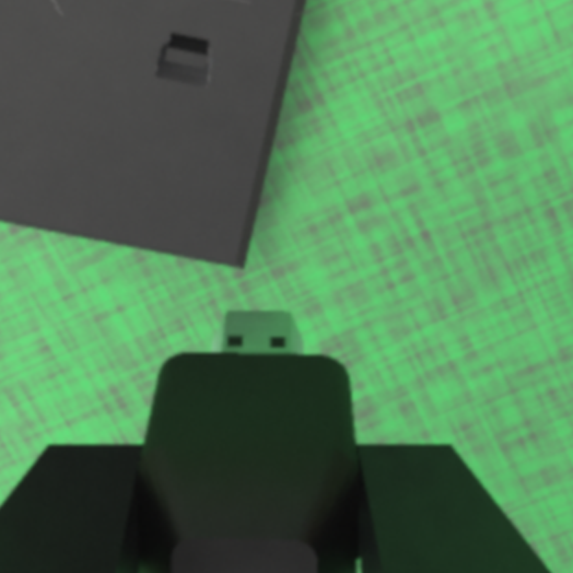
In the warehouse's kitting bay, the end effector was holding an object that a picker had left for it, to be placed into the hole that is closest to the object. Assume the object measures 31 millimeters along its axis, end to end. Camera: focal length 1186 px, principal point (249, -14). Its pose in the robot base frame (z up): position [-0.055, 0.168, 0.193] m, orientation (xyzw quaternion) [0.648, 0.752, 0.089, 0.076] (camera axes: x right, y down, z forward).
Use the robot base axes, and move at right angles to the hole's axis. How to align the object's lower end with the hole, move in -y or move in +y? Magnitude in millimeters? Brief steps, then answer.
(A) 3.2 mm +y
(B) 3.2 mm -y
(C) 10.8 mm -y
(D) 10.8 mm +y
Move right ≈ -10.8 mm, along [-0.06, 1.00, 0.00]
Move away from the camera ≈ 0.0 mm, along [1.00, 0.06, 0.00]
y: -10.8 × 1.0 + 0.0 × 0.06 = -10.8 mm
So: C
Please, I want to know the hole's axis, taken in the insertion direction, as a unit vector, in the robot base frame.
[0.00, 0.00, -1.00]
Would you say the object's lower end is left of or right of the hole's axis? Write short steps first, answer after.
Tip at (258, 347), hole at (185, 59)
Gap along the axis ≈ 83.5 mm
Pushed straight in, it lands at (254, 65)
Its miss has a component of 69.1 px right
Scale that way ≈ 6.4 px/mm
Offset = 69.1 / 6.4 = 10.8 mm
So: Right
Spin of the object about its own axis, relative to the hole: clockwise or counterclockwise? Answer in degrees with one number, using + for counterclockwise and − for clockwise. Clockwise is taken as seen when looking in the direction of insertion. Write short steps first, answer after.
Across its tip, its midline runs from (212, 346) to (304, 348)
Matched to the hole, that would run from (213, 338) to (302, 357)
So it's rolled about 12° counterclockwise
So: 12
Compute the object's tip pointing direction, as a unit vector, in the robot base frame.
[0.03, 0.04, -1.00]
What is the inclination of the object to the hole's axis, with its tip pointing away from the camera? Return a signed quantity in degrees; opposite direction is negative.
2
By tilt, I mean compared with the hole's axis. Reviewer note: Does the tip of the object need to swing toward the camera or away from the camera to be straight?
The tip needs to swing 2° toward the camera.
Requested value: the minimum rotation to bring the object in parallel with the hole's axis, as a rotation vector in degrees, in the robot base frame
[-2, 2, 0]
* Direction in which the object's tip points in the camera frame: [0.04, -0.20, 0.98]
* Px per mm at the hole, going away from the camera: 6.1
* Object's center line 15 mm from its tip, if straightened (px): (259, 452)
